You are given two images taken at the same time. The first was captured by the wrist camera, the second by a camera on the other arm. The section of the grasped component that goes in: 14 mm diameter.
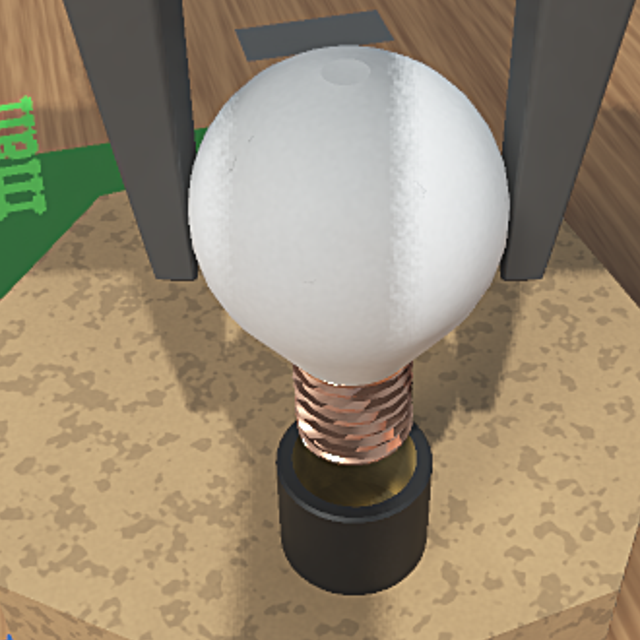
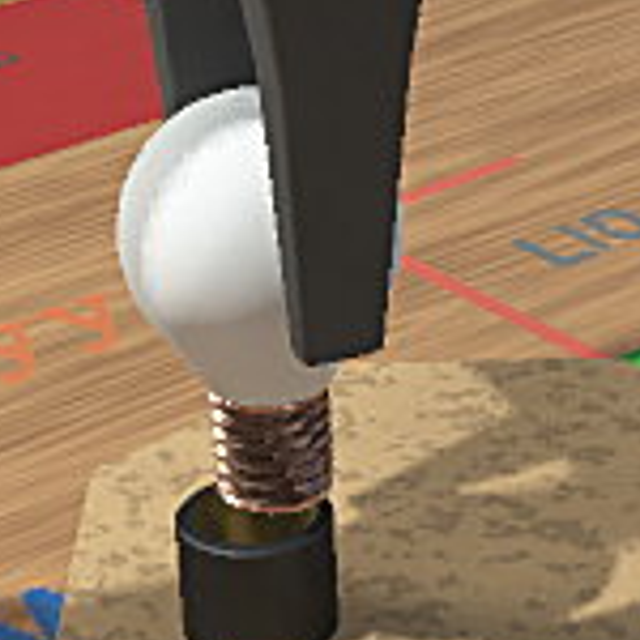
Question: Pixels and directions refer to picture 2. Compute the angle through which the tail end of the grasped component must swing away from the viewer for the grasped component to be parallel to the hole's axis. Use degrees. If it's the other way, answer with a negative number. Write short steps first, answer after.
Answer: If it were straight, the grasped component would be seen about 61° from end-on
It's seen about 62° from end-on
Its tail end leans 62 - 61 = 1° away from the viewer, so its leading end points toward the viewer
So: -1

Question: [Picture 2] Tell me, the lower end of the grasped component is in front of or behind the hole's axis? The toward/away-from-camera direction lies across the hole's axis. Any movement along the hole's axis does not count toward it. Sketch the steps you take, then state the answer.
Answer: Picture 2: leading end at [276, 487], hole at [254, 512]
Picture 1: leading end at [354, 423], hole at [354, 456]
Let g be the gap along the axis, d the offset away from picture 2's camera, and s the offset to the right in picture 2
s ≈ 2.7 mm
In picture 2 it looks 2.7 mm out along the axis: 0.87 g + 0.5 d = 2.7
In picture 1 it looks 0.0 mm across the axis (right is positive): -0.95 d + 0.31 s = 0.0
Solving: g = 2.6 mm, d = 0.9 mm
So: behind

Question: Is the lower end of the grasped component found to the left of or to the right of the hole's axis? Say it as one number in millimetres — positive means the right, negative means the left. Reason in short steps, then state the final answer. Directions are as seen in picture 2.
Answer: Leading end at [276, 487], hole at [254, 512]
Gap along the axis ≈ 2.6 mm
Pushed straight in, it lands at [277, 506]
Its miss has a component of 23.5 px to the right
Scale that way ≈ 8.6 px/mm
Offset = 23.5 / 8.6 = 2.7 mm
So: 2.7
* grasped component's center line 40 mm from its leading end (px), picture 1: [347, 146]
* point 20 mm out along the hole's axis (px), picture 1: [354, 336]
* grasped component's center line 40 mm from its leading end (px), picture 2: [256, 167]
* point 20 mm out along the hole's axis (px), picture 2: [244, 358]
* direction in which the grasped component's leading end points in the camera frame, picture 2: [0.05, 0.92, 0.40]
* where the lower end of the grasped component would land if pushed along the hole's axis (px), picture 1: [354, 437]
